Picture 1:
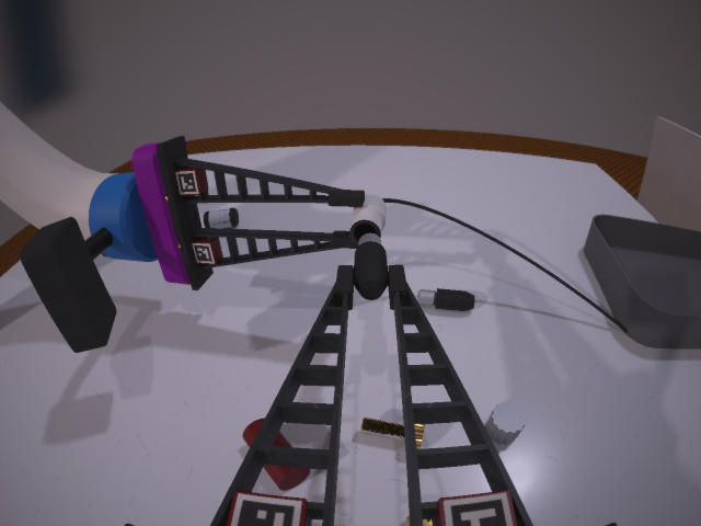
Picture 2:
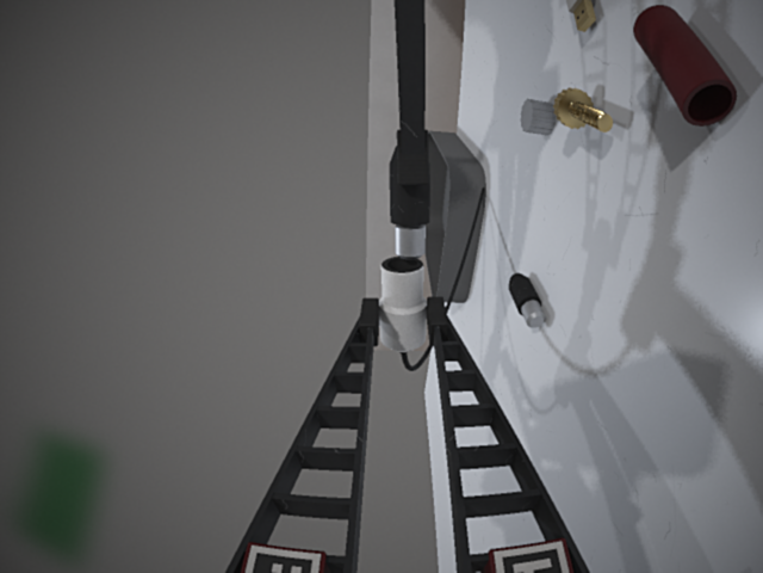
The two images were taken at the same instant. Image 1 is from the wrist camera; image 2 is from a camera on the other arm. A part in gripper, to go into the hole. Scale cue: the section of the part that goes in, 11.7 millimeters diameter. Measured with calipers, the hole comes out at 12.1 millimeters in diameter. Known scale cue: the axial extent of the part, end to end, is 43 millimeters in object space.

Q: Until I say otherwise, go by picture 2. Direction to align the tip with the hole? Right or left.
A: left
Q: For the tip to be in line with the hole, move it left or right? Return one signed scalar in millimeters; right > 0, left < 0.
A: -3.1
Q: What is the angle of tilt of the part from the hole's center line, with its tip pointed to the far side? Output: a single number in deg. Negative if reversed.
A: -5
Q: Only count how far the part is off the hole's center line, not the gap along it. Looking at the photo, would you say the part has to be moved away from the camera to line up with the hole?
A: No
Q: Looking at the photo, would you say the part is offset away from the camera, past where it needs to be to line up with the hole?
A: Yes
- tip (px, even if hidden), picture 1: (370, 241)
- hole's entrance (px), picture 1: (365, 234)
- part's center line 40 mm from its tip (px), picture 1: (371, 286)
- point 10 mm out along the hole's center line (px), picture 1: (363, 243)
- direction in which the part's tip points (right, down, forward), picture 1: [0.04, -0.52, 0.86]
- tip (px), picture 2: (410, 256)
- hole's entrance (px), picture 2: (402, 264)
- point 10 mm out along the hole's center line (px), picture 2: (401, 240)
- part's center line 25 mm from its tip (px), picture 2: (409, 193)
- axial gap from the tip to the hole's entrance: 2.0 mm
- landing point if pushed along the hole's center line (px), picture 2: (410, 261)
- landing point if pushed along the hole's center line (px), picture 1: (370, 239)
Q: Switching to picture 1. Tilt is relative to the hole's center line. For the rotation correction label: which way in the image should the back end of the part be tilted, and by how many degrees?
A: Left, 5°
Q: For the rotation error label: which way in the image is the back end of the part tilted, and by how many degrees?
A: Right, 5°
